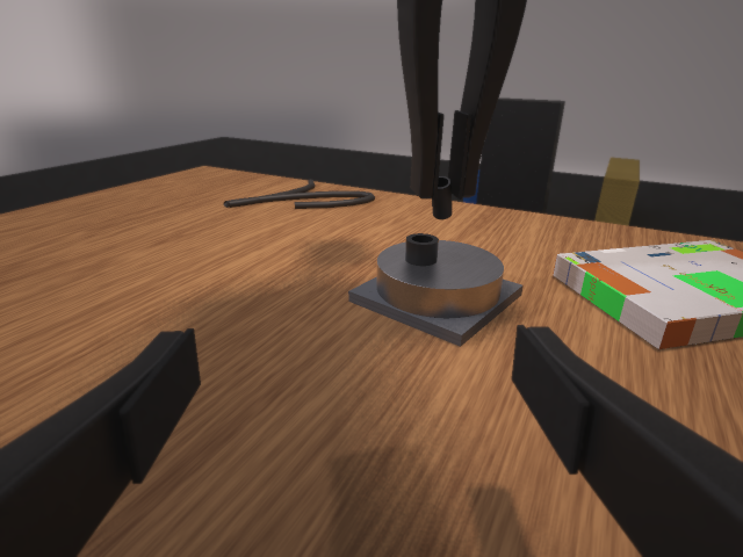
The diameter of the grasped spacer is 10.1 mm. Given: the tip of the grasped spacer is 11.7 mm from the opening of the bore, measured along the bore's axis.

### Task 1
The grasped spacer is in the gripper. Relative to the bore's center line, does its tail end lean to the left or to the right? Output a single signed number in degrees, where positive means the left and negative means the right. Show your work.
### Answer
Leading end at (442, 213)
20 mm back along its center line: (440, 182)
If it were straight, that would be at (445, 174)
The difference has a component of 4.5 px to the left
At about 2.04 px/mm, that's 4.5 / 2.04 = 2.2 mm
Its tail end leans asin(2.2 / 20) = 6° that way, so its leading end points to the right
Answer: 6
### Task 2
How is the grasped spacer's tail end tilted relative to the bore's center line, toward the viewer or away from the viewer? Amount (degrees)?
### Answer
26° toward
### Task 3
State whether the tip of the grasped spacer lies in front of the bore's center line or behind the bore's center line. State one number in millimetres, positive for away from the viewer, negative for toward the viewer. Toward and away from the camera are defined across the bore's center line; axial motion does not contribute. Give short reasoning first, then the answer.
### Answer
Leading end at (442, 213), bore at (422, 238)
Gap along the axis ≈ 11.7 mm
Pushed straight in, it lands at (440, 234)
Its miss has a component of 5.6 px away from the viewer
Scale that way ≈ 0.64 px/mm
Offset = 5.6 / 0.64 = 8.8 mm
Answer: 8.8
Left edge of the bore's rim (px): (411, 238)
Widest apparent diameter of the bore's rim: 21 px
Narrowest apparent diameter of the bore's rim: 7 px
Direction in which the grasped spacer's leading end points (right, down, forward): [0.16, 0.64, 0.76]
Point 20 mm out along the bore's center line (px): (424, 201)
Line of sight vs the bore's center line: 70°
